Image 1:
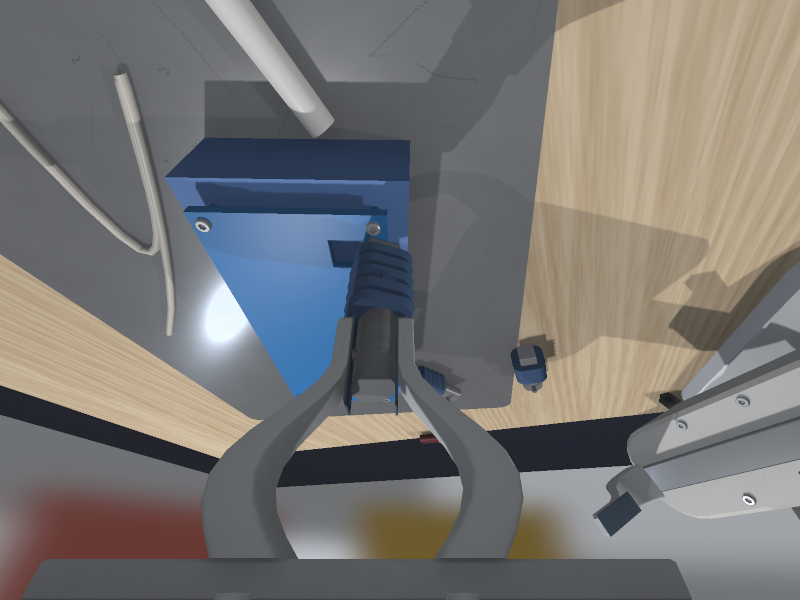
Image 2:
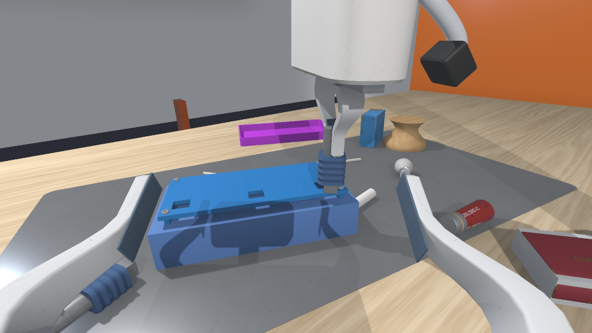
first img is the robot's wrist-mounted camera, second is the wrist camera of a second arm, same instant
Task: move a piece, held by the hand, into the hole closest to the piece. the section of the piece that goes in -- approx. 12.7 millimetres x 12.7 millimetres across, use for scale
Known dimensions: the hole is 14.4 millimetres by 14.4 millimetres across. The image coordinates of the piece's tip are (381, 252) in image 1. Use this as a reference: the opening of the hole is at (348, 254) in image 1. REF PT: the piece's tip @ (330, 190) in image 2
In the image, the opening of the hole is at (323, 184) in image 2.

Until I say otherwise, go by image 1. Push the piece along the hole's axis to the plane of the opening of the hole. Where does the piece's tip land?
(381, 251)
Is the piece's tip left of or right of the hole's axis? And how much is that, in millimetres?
Right, 13.4 mm
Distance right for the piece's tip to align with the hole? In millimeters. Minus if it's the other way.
-13.4
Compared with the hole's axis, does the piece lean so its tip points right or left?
Left
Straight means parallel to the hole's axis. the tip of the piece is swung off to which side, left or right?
left
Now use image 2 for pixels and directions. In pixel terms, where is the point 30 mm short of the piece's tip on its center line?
(331, 161)
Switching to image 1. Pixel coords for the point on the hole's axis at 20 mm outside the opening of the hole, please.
(341, 289)
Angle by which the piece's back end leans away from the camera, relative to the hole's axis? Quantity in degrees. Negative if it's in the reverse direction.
-1
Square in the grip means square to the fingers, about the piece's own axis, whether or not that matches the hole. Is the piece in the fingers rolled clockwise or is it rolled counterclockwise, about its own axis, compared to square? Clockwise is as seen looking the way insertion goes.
Clockwise
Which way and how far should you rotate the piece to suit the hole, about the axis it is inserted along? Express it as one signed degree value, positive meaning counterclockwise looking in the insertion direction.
+19°
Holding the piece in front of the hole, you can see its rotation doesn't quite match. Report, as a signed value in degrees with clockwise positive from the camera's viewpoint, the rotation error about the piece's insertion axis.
+19 degrees
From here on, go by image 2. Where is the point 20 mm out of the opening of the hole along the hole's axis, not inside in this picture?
(323, 166)
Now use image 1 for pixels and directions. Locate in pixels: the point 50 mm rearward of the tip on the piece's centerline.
(375, 355)
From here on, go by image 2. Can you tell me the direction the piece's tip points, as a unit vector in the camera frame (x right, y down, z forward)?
[-0.01, 0.91, 0.40]
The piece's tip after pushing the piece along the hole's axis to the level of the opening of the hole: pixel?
(330, 190)
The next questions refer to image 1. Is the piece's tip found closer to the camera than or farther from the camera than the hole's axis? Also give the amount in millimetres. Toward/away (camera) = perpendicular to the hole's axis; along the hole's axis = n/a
Closer, 4.9 mm
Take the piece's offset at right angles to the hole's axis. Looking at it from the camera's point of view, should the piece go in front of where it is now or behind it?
behind
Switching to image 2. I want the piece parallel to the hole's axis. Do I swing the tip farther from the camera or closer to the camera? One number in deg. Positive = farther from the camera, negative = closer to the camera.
-1
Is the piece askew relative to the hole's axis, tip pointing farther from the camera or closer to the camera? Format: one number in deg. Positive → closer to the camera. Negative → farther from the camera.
-1
